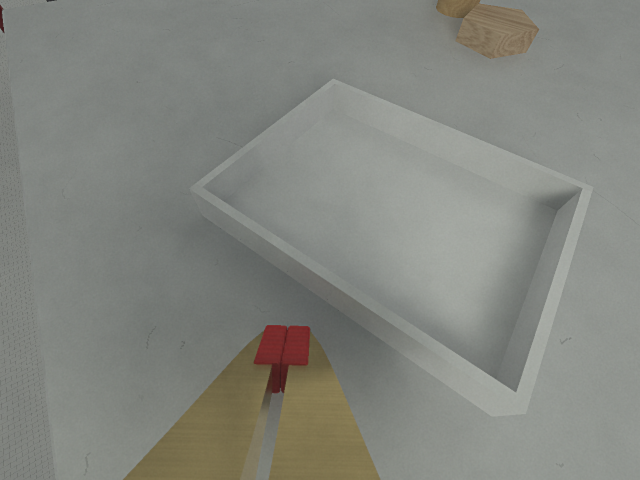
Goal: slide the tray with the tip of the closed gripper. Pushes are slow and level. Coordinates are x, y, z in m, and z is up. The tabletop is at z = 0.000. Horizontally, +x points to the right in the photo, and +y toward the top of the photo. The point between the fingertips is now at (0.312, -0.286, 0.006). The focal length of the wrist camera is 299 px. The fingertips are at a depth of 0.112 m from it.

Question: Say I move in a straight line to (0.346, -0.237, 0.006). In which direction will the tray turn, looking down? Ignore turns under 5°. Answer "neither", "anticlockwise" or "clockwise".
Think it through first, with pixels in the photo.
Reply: The push goes from (287, 338) to (367, 230).
In the photo, it goes mostly up.
The center of mass is at (389, 207).
The push's line passes through the center of mass.
Pushing up, through the center of mass, slides it with almost no turn.
Answer: neither
